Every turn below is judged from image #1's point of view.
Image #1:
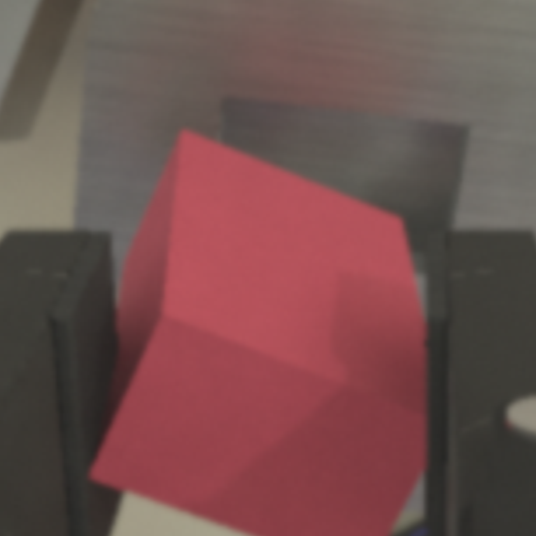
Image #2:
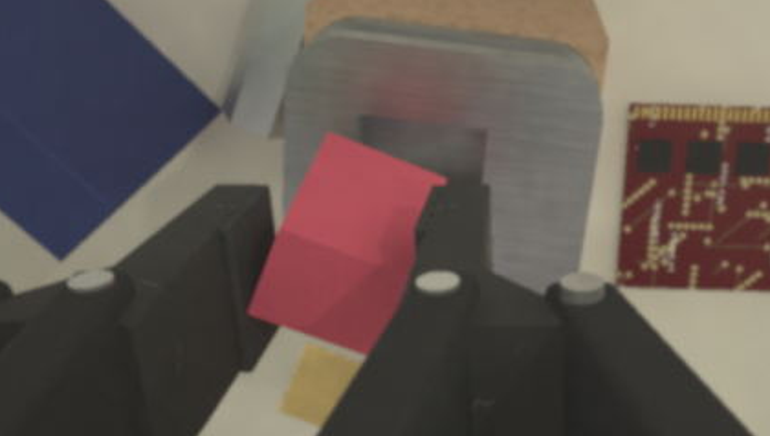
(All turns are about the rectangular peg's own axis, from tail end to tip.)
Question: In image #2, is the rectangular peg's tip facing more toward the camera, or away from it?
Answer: away

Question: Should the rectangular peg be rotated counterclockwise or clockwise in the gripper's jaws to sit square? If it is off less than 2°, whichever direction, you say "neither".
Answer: counterclockwise
